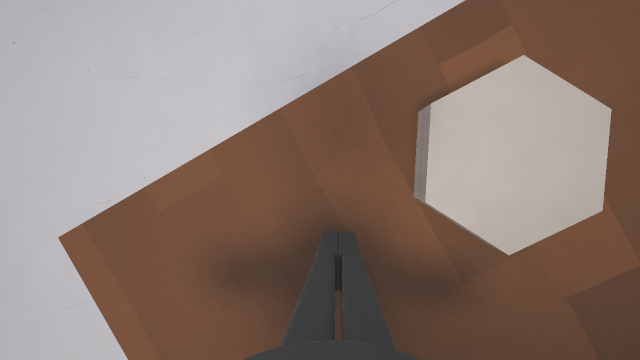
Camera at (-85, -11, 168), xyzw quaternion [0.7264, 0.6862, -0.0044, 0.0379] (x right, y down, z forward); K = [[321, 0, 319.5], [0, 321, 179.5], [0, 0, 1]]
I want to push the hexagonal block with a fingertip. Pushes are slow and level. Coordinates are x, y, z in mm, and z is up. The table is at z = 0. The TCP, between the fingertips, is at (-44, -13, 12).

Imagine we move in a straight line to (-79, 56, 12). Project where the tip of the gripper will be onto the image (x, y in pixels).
(480, 170)

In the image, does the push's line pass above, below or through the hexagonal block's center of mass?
Through it

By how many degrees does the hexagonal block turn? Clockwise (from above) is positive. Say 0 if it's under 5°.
0
